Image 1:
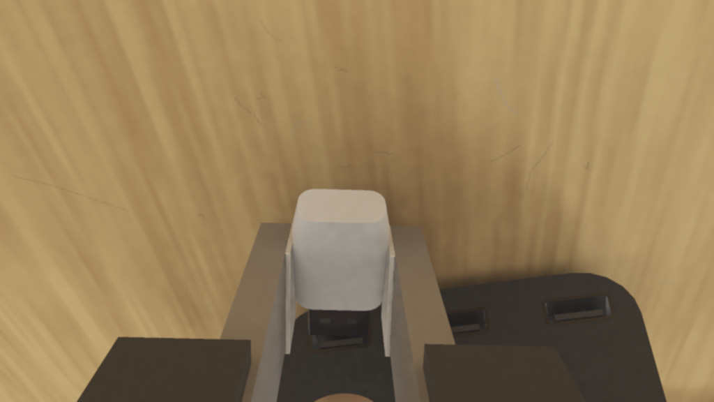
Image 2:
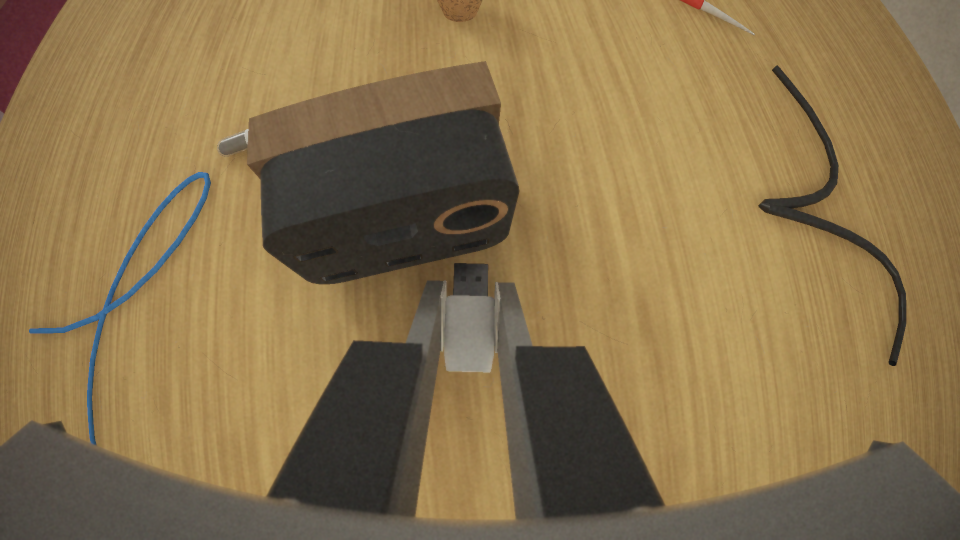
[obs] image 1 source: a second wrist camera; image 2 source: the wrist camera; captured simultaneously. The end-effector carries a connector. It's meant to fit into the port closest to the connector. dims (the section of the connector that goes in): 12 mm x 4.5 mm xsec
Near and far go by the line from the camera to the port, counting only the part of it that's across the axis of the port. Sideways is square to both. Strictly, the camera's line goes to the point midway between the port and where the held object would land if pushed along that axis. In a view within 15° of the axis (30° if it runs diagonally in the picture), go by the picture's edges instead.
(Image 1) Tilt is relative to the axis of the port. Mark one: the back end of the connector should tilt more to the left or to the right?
left

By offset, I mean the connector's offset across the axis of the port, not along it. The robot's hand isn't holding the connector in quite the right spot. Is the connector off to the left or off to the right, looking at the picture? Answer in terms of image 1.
It's off to the right.

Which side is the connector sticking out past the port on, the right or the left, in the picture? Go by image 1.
right

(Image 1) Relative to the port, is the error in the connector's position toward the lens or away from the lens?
Toward the lens
